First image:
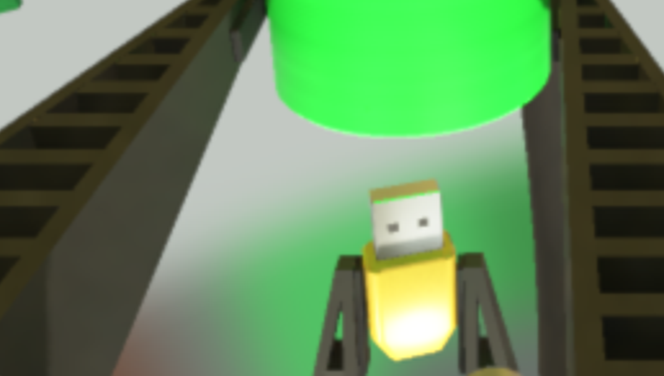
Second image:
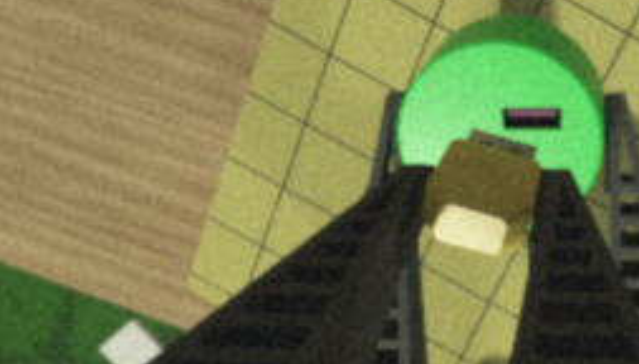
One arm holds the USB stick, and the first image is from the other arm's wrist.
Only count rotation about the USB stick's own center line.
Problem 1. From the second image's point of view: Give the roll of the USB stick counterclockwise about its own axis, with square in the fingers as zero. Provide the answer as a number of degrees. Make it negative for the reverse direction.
-15
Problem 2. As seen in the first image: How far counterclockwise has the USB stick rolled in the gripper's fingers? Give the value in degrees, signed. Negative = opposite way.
15
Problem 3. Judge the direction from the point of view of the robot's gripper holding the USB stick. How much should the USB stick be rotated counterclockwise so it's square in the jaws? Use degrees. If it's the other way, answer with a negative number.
15
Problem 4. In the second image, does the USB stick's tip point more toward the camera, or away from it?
Away
